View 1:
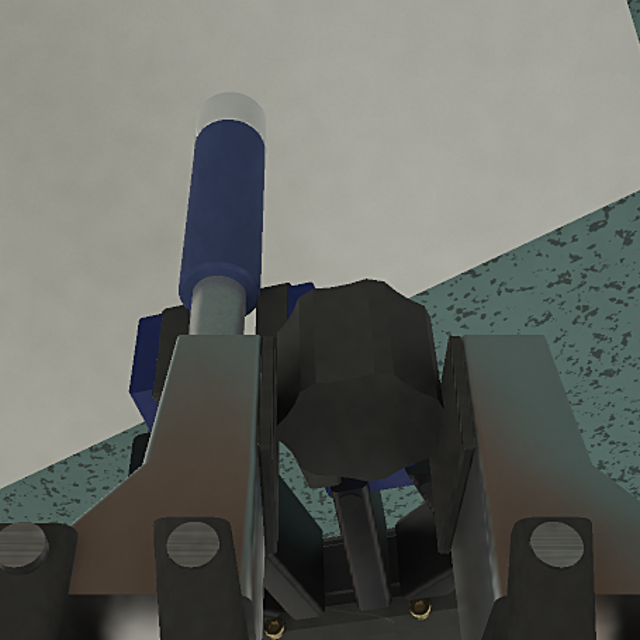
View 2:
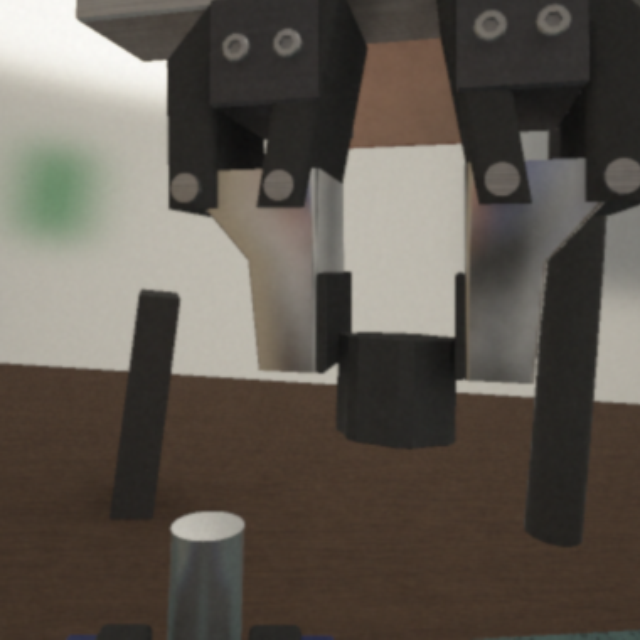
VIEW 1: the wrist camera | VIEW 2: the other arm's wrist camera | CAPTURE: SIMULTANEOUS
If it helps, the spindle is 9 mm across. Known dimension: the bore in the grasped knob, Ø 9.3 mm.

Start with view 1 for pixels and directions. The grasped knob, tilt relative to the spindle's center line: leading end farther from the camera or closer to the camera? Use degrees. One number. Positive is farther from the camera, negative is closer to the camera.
1.5
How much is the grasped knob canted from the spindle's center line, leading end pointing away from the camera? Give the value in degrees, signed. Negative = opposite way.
1.5
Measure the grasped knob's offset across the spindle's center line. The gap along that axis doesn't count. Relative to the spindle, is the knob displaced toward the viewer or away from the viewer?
Toward the viewer
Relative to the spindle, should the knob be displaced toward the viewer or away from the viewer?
Away from the viewer
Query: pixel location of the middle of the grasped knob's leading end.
(354, 336)
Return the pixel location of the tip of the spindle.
(209, 423)
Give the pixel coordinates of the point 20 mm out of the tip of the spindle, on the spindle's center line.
(201, 537)
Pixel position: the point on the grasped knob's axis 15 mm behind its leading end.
(361, 428)
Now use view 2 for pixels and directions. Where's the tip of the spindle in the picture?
(208, 525)
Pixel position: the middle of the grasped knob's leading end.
(396, 434)
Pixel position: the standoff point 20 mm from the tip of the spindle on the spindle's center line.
(213, 362)
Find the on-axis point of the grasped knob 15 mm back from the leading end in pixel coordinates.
(398, 338)
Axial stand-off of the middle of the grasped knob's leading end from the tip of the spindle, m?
0.007 m
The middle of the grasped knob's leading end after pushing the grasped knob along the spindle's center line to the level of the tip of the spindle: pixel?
(395, 477)
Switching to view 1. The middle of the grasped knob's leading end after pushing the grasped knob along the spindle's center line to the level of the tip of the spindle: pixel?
(352, 298)
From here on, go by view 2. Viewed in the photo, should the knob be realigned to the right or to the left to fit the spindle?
Left
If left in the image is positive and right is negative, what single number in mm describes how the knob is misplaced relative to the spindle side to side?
-26 mm
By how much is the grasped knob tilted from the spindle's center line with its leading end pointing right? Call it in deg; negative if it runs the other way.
-0.9
